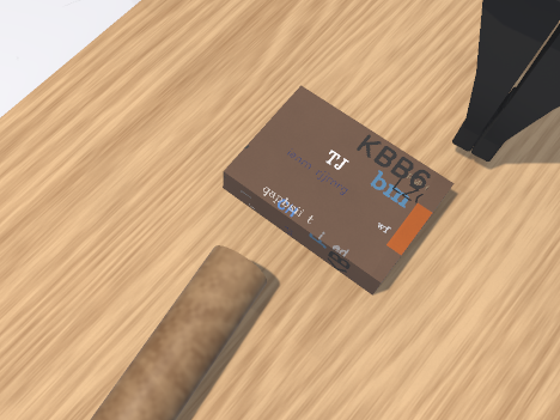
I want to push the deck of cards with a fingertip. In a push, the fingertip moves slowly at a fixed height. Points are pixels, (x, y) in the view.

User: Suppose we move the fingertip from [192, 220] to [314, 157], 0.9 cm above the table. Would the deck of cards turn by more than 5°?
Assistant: Yes.
